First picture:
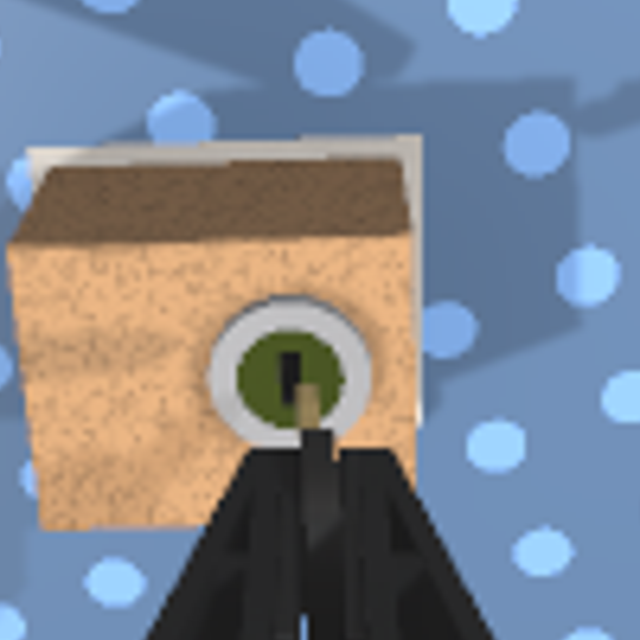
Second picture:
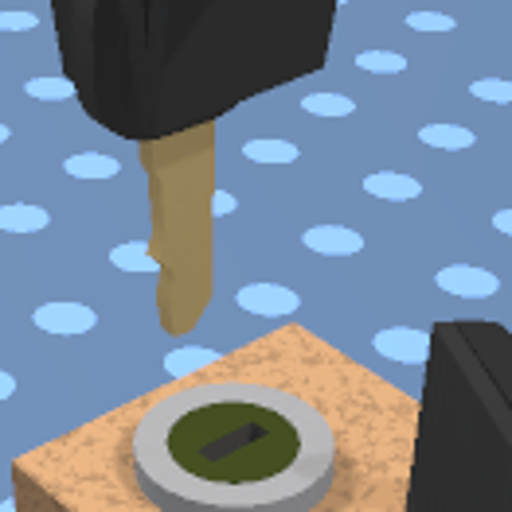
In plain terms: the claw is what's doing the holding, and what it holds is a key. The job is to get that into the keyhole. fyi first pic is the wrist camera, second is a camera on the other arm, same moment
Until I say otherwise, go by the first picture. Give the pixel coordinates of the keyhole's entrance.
(290,379)
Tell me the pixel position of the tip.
(307,392)
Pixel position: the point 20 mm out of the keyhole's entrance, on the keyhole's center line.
(287,454)
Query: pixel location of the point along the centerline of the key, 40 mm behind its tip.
(323,599)
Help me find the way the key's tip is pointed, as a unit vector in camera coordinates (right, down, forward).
[-0.04, -0.48, 0.88]
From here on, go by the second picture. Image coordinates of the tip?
(177,329)
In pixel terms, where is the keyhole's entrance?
(233,442)
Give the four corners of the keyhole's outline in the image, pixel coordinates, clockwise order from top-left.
(196,450), (253,421), (269,433), (212,463)
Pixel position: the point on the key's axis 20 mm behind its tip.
(176,138)
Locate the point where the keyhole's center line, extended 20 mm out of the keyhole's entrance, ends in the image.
(233,273)
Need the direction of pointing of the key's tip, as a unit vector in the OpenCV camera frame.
[0.10, 0.85, 0.52]
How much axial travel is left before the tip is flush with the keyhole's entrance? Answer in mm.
14.6 mm
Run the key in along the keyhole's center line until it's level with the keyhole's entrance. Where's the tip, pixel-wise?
(179,450)
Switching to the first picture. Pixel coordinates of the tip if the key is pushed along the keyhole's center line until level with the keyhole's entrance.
(308,341)
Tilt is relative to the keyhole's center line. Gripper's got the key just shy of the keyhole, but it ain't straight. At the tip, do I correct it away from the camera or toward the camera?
Away
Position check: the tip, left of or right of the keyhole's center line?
right
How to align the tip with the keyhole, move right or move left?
left
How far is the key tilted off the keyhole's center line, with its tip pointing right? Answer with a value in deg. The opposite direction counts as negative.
-3
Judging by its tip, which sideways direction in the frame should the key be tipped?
Right
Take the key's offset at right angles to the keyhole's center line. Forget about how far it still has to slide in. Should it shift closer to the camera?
No
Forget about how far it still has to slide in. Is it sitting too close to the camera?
Yes
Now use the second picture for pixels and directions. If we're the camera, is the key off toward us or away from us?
toward us
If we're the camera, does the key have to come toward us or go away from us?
away from us
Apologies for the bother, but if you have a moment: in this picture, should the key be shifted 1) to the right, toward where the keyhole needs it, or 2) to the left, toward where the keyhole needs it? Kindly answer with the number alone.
1
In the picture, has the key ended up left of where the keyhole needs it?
Yes
